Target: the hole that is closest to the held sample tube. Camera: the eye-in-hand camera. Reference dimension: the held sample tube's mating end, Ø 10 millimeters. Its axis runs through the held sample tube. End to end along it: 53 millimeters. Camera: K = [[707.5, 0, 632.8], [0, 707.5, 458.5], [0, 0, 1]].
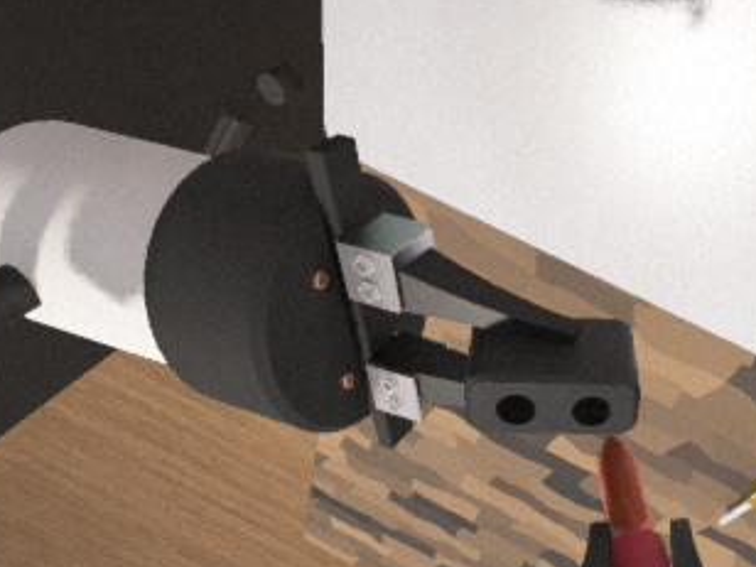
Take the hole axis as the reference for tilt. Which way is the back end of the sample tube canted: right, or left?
It's canted right.
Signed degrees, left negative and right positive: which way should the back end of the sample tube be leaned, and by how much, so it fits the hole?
-5°
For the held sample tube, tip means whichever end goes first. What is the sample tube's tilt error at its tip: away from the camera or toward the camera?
The tip is off by 6° away from the camera.
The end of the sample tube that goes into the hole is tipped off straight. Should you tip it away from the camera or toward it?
toward
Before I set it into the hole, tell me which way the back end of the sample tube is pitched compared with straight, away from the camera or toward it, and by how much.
Toward the camera by 6°
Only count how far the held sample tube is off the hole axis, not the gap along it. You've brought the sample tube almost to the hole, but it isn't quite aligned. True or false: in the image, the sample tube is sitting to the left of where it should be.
False
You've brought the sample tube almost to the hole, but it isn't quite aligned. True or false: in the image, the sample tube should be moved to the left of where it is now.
True
